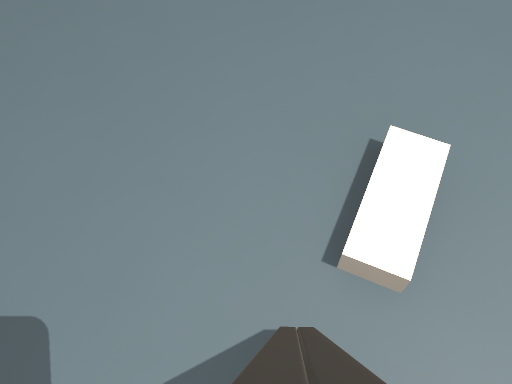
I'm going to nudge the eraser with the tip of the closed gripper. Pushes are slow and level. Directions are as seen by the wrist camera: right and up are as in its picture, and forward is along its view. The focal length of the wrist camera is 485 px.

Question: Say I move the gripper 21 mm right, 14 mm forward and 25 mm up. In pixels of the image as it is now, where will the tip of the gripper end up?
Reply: (359, 257)

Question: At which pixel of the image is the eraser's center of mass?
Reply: (395, 204)

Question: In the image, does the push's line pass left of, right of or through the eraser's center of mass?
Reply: Through it

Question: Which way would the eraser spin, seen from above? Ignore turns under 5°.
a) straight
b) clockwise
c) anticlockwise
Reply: a
